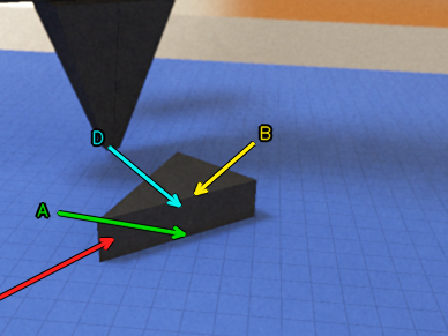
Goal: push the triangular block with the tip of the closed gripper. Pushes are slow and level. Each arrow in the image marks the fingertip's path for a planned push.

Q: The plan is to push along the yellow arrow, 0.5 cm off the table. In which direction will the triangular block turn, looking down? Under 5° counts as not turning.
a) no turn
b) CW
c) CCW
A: a
